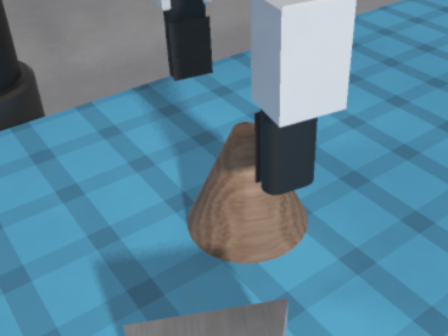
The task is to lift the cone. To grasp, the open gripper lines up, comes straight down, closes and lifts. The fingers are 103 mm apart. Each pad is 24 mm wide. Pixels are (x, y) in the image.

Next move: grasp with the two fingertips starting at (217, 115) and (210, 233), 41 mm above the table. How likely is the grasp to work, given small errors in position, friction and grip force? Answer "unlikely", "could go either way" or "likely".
could go either way
